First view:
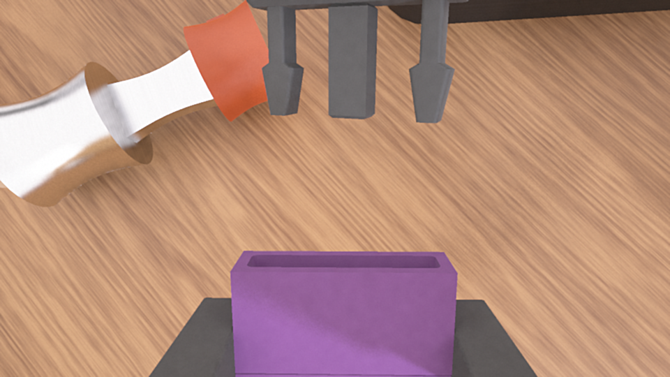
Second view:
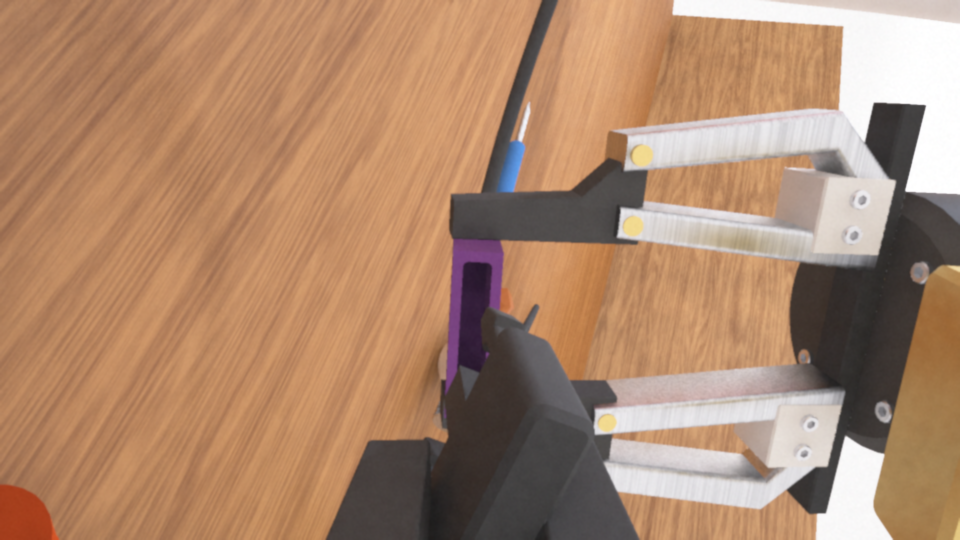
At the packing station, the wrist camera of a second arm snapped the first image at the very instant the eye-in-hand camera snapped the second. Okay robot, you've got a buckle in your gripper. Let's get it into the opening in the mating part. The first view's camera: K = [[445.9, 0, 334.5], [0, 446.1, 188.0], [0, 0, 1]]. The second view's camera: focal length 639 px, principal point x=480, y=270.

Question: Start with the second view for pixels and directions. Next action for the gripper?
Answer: Swing the buckle's rear end 4 degrees left, pivoting on its leading end. Roll it 21 degrees counterclockwise, as seen from its rear end. Shift the buckle 2 mm right and 2 mm farther from the camera. Then slide it straight in.

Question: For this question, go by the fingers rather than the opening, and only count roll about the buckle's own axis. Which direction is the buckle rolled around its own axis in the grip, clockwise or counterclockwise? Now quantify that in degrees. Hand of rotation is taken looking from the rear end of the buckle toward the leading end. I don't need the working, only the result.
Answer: 26 degrees clockwise
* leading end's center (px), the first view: x=352, y=117
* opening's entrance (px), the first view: x=343, y=261
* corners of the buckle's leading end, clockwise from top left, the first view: x=269, y=115, x=283, y=112, x=441, y=119, x=436, y=123
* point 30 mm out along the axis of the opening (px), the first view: x=343, y=84
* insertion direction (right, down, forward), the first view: [0.00, 0.98, 0.20]
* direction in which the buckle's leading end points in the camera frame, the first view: [0.00, 0.96, 0.27]
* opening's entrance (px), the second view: x=473, y=338
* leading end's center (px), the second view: x=465, y=385
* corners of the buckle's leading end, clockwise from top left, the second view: x=487, y=305, x=515, y=316, x=444, y=460, x=417, y=451
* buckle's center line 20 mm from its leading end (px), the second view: x=476, y=449
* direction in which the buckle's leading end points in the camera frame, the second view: [-0.10, -0.27, 0.96]
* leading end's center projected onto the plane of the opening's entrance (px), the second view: x=464, y=331
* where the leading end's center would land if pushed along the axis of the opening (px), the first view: x=351, y=257

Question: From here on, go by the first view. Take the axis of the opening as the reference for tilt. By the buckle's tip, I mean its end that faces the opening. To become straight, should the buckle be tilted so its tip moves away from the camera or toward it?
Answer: It should be tilted so its tip moves toward the camera.

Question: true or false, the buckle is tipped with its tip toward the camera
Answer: false
